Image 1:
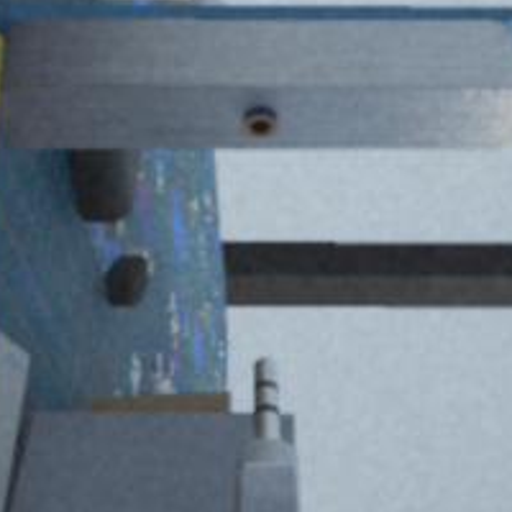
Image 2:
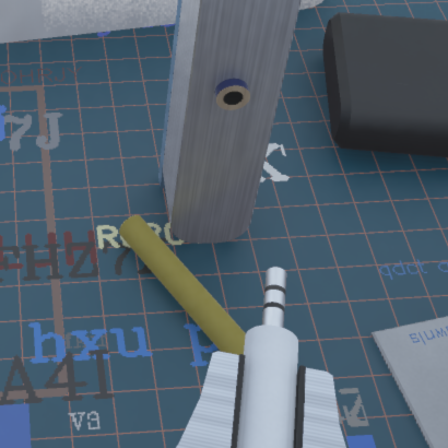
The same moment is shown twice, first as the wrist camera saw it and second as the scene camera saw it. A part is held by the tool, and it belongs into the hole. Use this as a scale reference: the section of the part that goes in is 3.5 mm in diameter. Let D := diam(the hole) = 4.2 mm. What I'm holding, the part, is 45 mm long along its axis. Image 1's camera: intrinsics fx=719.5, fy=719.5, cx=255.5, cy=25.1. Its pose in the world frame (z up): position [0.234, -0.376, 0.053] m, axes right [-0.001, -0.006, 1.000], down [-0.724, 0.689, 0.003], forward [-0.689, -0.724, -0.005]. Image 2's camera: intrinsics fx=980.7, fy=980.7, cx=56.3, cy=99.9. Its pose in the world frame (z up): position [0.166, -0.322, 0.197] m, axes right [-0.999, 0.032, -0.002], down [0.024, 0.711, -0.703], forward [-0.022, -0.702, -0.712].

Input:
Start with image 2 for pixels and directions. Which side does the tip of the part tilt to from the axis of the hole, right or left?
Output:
Right
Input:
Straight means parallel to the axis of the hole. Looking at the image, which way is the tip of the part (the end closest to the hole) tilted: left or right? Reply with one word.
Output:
right
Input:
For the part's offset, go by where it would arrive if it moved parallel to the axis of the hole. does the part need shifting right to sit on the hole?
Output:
no
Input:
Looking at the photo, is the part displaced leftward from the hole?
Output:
No
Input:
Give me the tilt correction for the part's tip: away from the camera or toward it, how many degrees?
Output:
Toward the camera, 4°
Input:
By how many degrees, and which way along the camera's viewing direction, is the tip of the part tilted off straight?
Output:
4° away from the camera
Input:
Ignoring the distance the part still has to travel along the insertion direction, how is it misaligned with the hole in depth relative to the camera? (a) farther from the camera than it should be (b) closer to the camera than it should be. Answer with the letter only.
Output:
b
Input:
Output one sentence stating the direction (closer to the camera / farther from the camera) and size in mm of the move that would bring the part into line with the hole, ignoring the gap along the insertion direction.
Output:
Move it 0.6 mm farther from the camera.
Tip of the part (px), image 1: (265, 361)
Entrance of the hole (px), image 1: (260, 127)
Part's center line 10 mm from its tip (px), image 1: (266, 427)
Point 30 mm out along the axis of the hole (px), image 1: (260, 274)
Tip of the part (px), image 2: (276, 270)
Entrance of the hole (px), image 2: (233, 98)
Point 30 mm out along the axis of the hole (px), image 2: (259, 213)
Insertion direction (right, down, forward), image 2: [-0.03, -0.71, 0.70]
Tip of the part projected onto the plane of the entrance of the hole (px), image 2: (236, 95)
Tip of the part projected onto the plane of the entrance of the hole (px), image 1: (264, 129)
